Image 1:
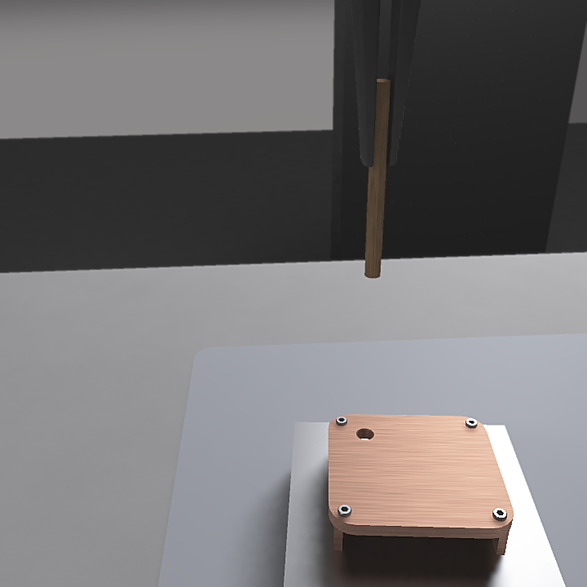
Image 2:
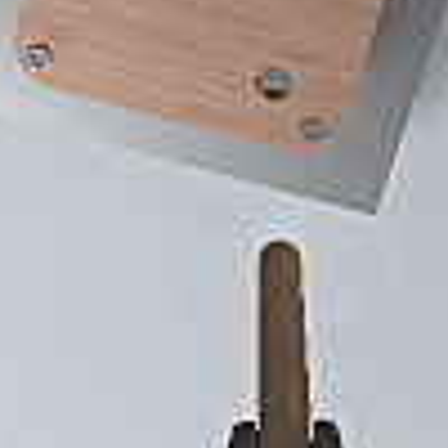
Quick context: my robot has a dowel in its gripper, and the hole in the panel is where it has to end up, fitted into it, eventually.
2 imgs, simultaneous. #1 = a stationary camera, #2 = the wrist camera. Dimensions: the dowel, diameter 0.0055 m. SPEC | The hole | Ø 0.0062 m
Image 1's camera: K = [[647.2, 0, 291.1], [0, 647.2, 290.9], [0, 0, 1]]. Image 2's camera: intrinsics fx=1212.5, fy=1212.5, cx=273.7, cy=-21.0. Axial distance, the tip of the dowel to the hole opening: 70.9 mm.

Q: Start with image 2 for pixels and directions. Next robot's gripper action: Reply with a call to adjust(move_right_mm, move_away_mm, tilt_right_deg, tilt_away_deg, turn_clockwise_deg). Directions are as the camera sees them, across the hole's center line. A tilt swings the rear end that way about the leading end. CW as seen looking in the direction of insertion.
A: adjust(-0.1, 0.0, 0, 0, 0)
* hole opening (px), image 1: (365, 434)
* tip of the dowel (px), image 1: (372, 275)
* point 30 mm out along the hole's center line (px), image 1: (368, 371)
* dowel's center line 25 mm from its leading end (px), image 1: (375, 207)
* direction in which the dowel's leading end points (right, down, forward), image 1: [0.02, 0.89, 0.46]
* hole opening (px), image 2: (275, 83)
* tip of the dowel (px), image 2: (279, 259)
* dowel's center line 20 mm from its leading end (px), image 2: (281, 340)
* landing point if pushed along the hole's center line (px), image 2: (275, 82)
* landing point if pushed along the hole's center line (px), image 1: (364, 434)
